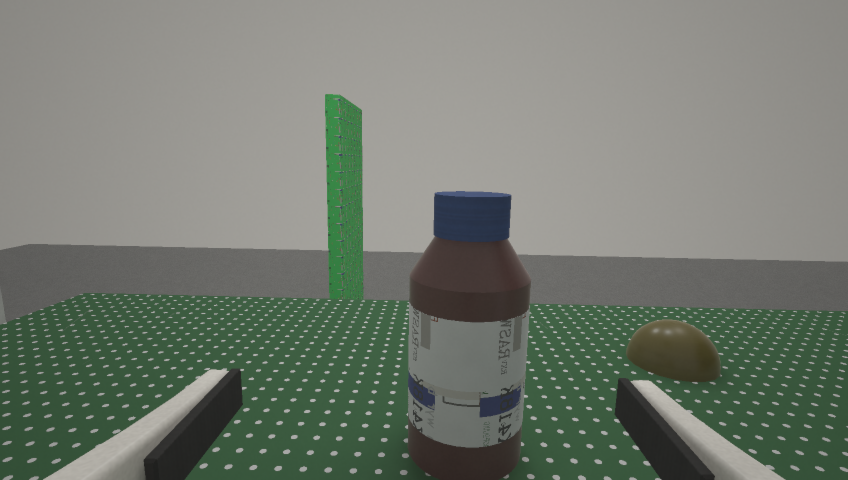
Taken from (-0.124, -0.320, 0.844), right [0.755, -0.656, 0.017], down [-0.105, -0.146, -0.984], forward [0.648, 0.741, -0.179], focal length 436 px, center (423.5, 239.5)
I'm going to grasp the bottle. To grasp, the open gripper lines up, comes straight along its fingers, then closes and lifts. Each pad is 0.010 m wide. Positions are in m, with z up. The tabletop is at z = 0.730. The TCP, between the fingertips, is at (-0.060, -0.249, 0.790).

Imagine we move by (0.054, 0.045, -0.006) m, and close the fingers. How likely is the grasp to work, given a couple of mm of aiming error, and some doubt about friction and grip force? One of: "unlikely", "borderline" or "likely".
likely

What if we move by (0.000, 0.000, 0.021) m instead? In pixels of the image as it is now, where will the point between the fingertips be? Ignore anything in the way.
(429, 306)

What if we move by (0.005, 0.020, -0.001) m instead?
(393, 358)

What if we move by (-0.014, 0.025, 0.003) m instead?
(325, 360)

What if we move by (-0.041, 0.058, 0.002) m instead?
(177, 349)
